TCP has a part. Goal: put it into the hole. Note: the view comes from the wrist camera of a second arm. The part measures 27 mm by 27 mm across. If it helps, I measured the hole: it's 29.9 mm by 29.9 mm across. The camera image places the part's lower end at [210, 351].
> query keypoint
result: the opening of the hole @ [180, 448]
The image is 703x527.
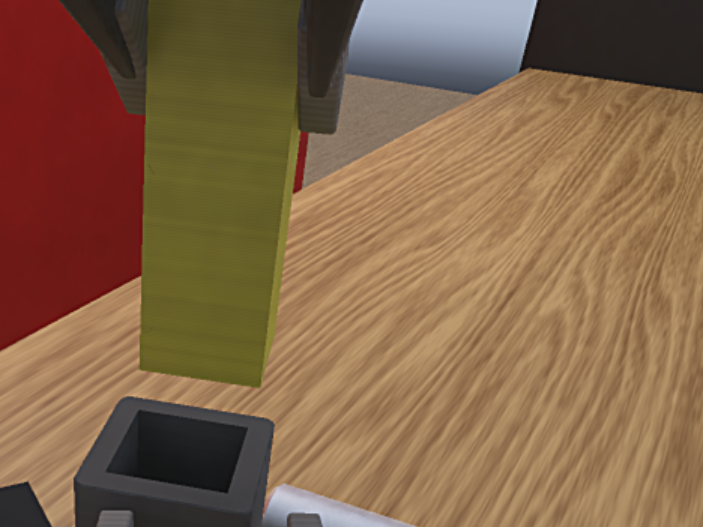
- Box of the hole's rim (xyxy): [105, 409, 248, 493]
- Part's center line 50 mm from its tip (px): [228, 125]
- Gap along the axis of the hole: 28.2 mm
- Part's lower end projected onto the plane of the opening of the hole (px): [202, 452]

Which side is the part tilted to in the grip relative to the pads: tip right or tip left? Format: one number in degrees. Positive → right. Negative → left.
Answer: 0

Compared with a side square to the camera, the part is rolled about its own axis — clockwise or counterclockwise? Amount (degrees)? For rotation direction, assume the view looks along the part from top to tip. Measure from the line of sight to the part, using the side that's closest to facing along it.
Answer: Clockwise, 8 degrees
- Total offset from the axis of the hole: 5.8 mm
